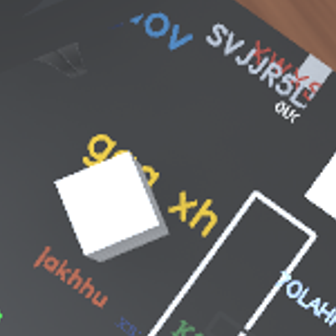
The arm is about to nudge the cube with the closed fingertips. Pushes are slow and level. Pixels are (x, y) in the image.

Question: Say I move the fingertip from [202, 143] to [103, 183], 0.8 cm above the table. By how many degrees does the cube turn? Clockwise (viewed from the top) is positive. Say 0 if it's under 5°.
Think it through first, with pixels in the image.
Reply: In the image, it goes mostly left.
The center of mass is at [114, 208].
The push's line passes above the center of mass.
Pushing left, above the center of mass, turns it counterclockwise.
Answer: -36
